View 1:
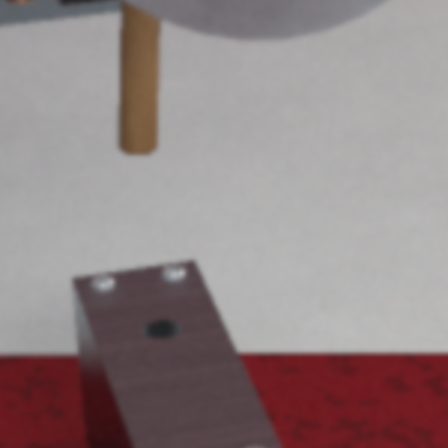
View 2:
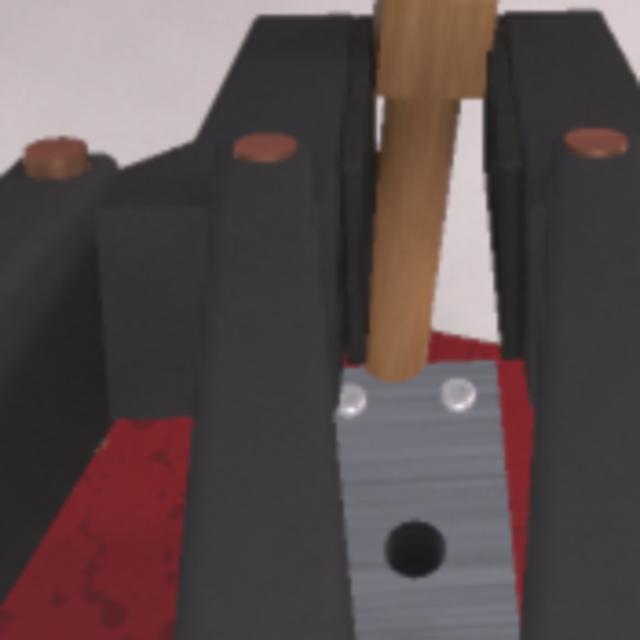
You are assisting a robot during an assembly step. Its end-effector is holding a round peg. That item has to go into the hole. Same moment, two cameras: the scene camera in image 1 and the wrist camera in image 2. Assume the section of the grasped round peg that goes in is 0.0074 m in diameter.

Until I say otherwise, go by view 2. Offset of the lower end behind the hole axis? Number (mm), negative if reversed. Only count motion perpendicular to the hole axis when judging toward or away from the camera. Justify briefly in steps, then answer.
View 2: lower end at (392, 357), hole at (415, 549)
View 1: lower end at (137, 149), hole at (162, 329)
Let g be the gap along the axis, d the offset away from view 2's camera, and s the offset to the right in view 2
s ≈ -1.8 mm
In view 2 it looks 20.2 mm out along the axis: 0.49 g + 0.87 d + 0.01 s = 20.2
In view 1 it looks 33.9 mm out along the axis: 0.88 g + 0.47 d + 0.07 s = 33.9
Solving: g = 37.5 mm, d = 2.1 mm
Answer: 2.1
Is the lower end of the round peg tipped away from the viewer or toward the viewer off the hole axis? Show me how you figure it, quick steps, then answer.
If it were straight, the round peg would be seen about 35° from end-on
It's seen about 38° from end-on
Its top leans 38 - 35 = 3° away from the viewer, so its lower end points toward the viewer
Answer: toward
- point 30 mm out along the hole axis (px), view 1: (151, 189)
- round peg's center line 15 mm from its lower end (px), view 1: (139, 74)
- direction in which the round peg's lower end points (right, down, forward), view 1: [-0.04, 0.91, 0.42]
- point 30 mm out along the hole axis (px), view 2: (410, 412)
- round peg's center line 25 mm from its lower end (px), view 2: (410, 204)
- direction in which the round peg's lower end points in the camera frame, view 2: [-0.09, 0.74, 0.66]
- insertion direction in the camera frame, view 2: [0.01, 0.72, 0.70]
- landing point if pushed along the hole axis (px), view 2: (399, 533)
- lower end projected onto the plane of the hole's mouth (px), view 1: (150, 325)
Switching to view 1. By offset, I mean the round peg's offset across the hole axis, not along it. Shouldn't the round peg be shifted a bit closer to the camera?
Yes
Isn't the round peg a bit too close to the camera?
No
